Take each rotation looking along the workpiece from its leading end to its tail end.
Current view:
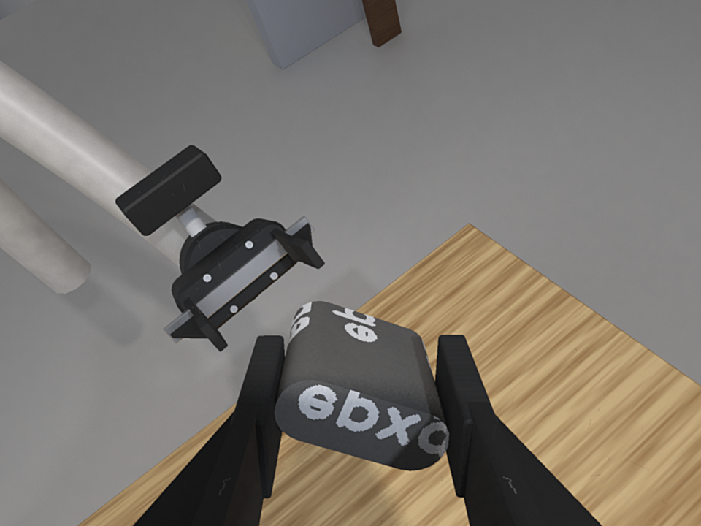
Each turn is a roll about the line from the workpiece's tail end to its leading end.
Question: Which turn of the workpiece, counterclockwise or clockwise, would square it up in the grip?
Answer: clockwise
